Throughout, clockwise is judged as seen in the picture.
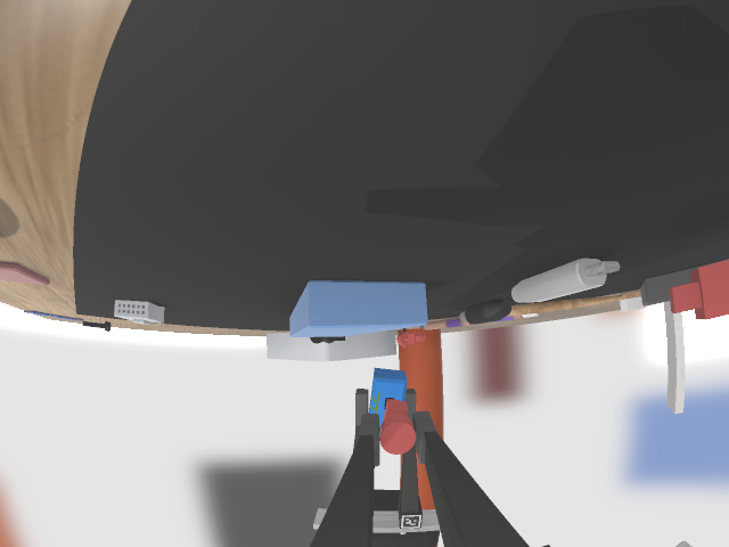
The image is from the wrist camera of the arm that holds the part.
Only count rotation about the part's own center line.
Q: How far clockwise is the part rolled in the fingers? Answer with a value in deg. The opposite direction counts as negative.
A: 12
